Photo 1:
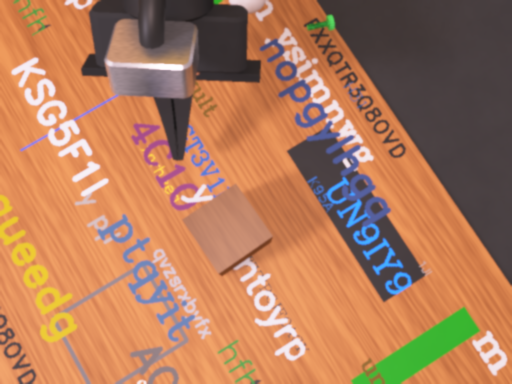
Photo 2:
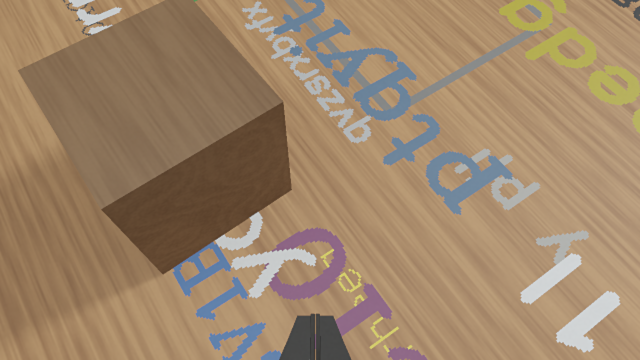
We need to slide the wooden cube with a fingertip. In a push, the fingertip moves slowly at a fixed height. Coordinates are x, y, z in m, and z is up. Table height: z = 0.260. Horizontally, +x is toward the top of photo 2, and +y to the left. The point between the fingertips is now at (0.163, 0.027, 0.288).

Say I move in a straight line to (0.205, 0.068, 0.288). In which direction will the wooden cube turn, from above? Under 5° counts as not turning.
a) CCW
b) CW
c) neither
b
